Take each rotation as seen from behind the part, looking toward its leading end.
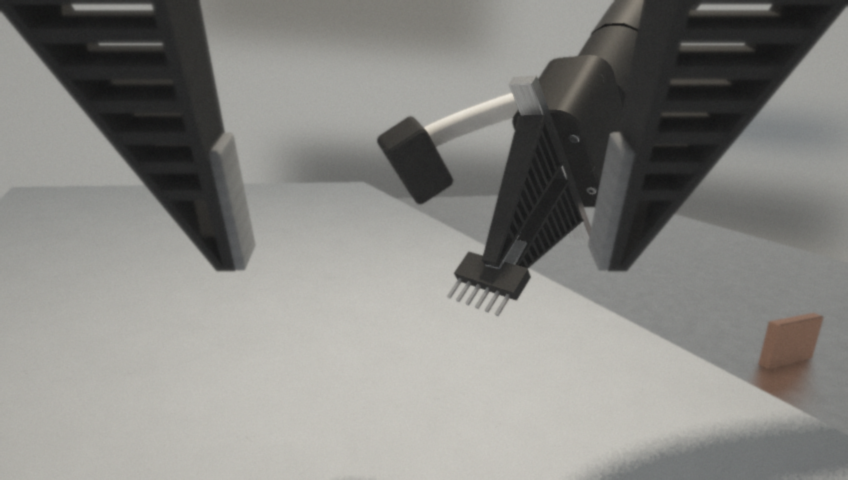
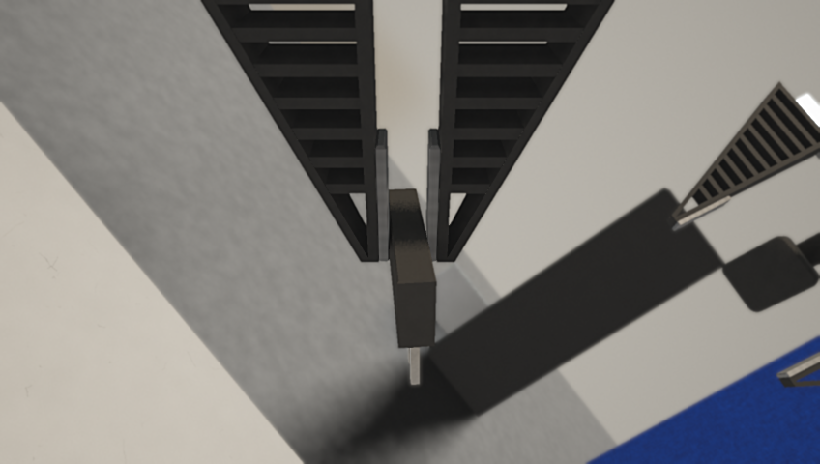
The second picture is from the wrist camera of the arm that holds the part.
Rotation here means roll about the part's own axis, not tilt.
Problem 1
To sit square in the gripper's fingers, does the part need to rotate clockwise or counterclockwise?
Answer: clockwise
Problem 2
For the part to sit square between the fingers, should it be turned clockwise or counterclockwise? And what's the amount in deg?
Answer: clockwise, 4.9°
